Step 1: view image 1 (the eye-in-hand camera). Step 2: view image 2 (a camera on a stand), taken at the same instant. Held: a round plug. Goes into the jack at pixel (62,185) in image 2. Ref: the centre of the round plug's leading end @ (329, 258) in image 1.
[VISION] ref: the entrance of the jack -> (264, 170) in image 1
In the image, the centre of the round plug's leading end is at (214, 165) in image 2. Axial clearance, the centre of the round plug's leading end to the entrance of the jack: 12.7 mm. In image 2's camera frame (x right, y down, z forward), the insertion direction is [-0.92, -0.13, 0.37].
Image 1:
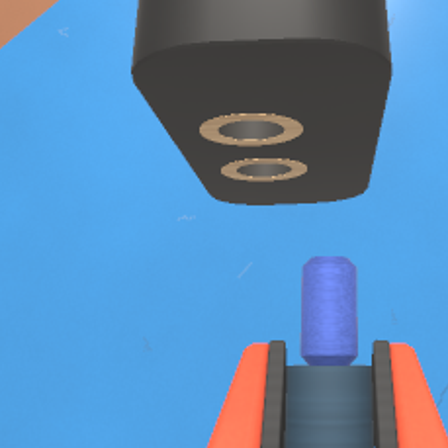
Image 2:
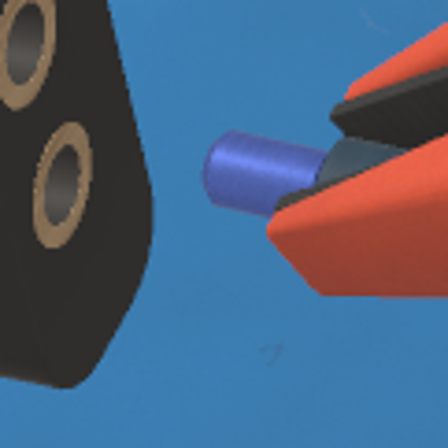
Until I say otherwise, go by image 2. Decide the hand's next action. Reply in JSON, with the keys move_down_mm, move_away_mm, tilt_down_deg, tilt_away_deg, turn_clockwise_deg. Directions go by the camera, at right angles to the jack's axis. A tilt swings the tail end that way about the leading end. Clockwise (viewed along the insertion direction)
{"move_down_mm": 4.8, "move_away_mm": -8.8, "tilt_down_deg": -2, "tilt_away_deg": 1, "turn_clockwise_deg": 0}
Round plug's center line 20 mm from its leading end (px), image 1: (329, 416)
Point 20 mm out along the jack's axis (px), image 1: (263, 313)
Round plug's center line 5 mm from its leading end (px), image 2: (257, 175)
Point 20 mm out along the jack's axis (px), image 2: (239, 217)
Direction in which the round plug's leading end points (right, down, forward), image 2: [-0.91, -0.17, 0.39]
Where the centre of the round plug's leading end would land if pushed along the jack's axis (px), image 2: (104, 146)
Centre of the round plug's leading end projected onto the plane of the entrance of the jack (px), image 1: (325, 172)

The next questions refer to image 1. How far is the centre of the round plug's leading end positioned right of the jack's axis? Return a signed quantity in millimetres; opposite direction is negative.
9.5

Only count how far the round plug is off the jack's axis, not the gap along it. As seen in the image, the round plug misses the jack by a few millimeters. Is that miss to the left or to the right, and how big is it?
To the right, 9.5 mm
